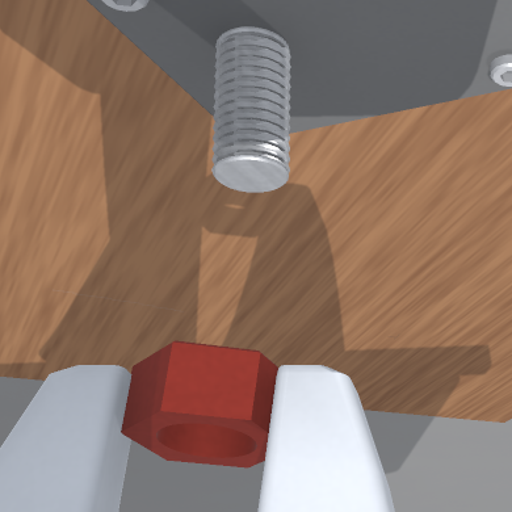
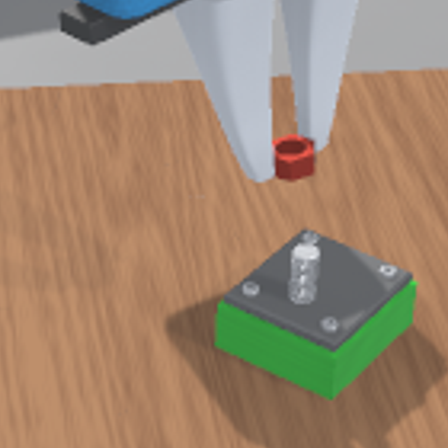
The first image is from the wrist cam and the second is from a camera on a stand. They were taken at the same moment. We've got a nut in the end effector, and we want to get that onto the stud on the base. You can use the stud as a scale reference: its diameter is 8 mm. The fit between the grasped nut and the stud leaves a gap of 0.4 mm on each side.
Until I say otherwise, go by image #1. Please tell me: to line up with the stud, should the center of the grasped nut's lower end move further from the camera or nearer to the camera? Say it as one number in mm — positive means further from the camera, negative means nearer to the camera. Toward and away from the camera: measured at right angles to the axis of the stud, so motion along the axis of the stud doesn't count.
7.0

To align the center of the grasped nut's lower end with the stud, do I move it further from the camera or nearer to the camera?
further

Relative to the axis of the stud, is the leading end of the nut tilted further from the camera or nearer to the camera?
further

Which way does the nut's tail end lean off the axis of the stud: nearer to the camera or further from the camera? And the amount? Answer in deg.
4 degrees nearer

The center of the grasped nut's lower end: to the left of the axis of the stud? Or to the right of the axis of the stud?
left

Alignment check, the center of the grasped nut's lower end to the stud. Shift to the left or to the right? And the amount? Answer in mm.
2.7 mm right

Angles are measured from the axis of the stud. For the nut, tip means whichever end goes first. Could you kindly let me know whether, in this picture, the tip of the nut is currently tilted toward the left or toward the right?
The tip is tilted toward the right.

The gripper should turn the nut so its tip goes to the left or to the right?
So the tip goes to the left.
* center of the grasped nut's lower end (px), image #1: (217, 372)
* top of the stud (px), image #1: (251, 176)
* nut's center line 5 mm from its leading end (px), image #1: (209, 422)
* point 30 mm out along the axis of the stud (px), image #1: (246, 450)
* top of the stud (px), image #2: (306, 251)
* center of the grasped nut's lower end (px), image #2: (292, 168)
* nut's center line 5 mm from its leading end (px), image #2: (291, 153)
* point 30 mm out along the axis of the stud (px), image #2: (314, 162)
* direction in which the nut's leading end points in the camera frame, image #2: [0.09, 0.82, 0.56]
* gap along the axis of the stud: 24.4 mm
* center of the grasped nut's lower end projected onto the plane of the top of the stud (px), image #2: (286, 240)
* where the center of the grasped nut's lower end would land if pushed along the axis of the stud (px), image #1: (224, 141)
